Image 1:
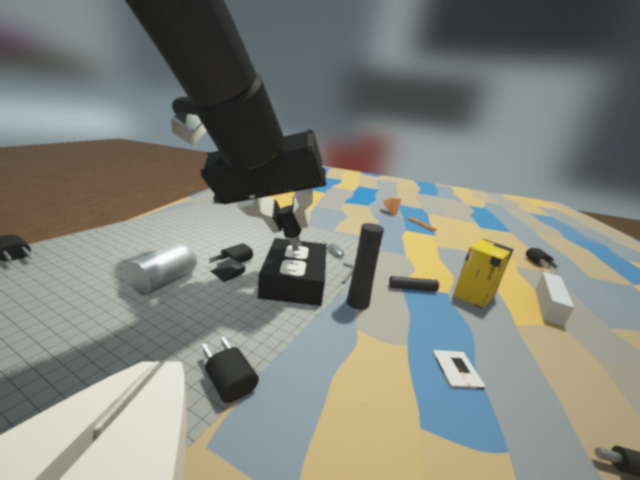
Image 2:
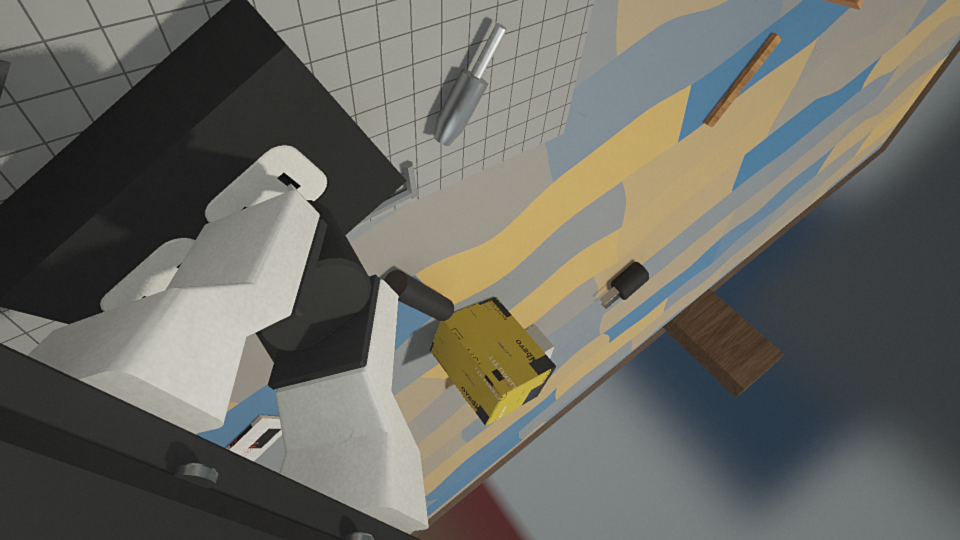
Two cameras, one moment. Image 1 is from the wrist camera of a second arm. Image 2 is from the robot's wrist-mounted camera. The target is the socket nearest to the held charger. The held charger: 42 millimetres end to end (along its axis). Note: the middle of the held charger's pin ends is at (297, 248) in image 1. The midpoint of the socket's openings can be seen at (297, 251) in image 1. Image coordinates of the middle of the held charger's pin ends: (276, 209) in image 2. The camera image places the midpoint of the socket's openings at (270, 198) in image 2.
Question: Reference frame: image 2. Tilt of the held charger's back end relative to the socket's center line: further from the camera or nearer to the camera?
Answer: nearer
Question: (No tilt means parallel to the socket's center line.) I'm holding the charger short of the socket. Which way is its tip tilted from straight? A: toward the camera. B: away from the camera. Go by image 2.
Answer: B
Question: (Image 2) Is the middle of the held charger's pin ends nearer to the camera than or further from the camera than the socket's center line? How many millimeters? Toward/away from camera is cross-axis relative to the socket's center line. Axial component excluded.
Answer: 0 mm
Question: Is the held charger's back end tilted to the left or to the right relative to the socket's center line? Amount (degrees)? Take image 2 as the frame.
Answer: left, 5.4 degrees
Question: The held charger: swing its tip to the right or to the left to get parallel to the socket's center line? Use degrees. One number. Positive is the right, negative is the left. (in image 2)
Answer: -5.4
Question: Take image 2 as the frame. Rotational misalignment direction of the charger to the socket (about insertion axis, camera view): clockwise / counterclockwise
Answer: clockwise
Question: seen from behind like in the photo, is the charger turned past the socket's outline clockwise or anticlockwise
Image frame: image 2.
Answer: clockwise
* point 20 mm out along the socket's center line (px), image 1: (298, 233)
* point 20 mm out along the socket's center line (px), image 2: (305, 250)
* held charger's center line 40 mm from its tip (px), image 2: (313, 301)
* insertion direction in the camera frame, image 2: [-0.59, -0.66, 0.46]
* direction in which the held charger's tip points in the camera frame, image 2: [-0.45, -0.52, 0.72]
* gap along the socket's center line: 4 mm
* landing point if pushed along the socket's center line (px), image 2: (269, 199)
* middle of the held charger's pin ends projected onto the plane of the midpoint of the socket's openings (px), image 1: (297, 251)
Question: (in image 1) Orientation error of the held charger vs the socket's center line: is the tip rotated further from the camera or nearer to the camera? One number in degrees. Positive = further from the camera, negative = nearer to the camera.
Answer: -0.9
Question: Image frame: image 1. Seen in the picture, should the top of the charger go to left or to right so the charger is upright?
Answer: right
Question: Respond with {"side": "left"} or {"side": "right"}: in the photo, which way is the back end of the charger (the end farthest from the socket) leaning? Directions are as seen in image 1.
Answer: {"side": "left"}
